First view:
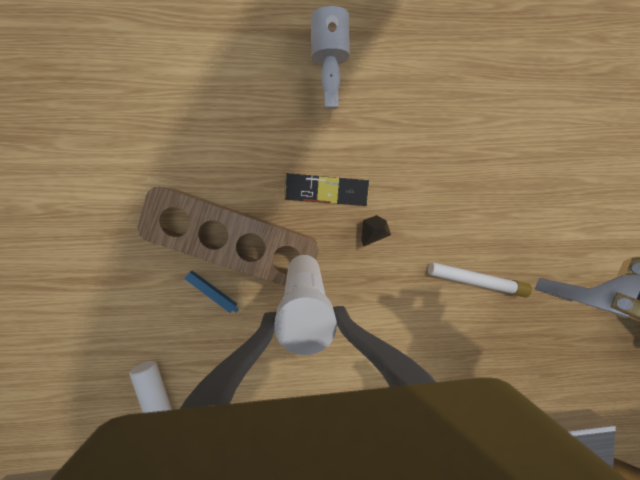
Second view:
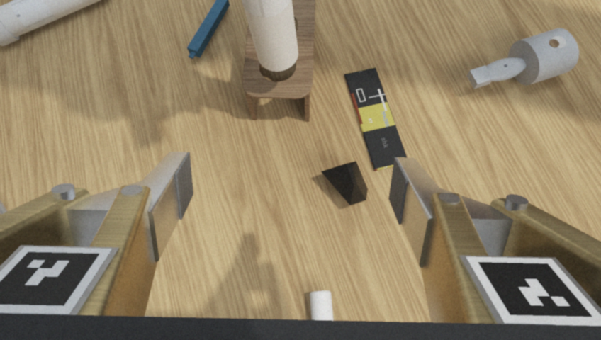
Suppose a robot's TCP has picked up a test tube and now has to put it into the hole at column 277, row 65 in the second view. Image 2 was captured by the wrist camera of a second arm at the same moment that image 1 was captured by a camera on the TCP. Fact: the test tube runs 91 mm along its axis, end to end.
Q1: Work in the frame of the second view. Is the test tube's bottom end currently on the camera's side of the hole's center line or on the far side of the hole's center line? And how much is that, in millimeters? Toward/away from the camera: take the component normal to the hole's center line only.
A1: camera's side, 13 mm

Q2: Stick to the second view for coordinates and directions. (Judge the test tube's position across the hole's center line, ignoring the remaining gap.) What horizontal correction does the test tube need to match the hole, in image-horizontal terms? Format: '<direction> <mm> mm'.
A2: left 1 mm

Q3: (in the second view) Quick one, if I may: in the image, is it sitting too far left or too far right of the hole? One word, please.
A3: right

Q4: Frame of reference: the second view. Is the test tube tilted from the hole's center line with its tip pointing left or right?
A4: right
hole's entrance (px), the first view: (286, 260)
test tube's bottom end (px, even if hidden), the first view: (303, 269)
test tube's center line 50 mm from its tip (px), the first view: (304, 293)
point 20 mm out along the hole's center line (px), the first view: (286, 265)
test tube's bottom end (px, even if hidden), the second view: (278, 55)
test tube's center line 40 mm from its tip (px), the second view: (268, 4)
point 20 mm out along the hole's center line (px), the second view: (275, 46)
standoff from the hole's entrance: 30 mm
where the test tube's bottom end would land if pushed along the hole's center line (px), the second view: (281, 83)
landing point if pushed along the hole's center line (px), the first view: (302, 261)

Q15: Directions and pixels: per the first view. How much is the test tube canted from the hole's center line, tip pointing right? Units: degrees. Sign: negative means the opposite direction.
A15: 1
